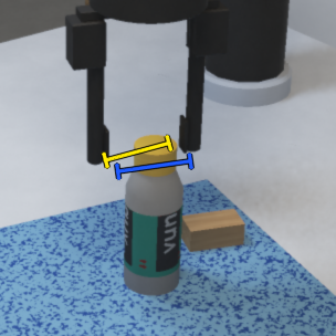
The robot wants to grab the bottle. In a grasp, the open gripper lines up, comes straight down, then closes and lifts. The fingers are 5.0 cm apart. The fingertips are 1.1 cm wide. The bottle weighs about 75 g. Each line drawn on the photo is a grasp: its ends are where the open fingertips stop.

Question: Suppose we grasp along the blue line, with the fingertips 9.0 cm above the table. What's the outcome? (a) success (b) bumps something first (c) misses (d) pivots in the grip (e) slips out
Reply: a
